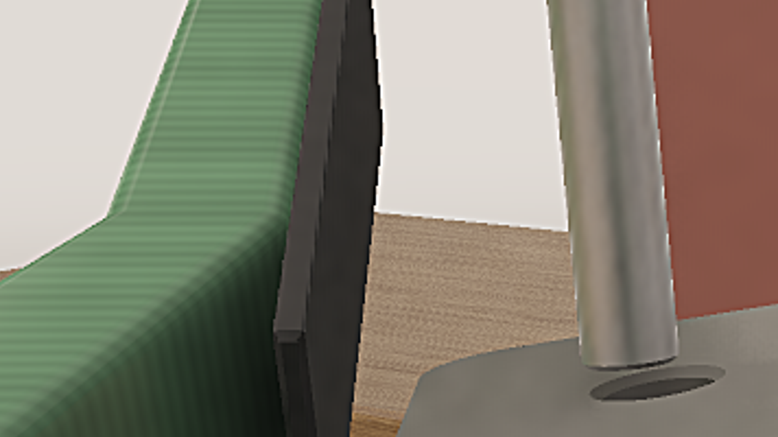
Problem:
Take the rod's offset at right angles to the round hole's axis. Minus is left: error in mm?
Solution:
-2 mm

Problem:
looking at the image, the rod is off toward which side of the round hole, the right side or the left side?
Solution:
the left side

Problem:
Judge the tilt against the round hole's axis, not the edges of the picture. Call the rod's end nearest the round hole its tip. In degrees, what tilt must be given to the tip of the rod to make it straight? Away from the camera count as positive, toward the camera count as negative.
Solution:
+2°

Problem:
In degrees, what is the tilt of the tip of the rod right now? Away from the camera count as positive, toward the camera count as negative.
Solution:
-2°

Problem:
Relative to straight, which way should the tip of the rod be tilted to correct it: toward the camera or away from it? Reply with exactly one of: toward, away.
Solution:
away

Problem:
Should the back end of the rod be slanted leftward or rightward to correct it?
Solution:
It should be slanted leftward.

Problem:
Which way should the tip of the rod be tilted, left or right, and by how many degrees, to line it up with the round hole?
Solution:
Right, 4 degrees

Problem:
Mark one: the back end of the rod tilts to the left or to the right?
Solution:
right
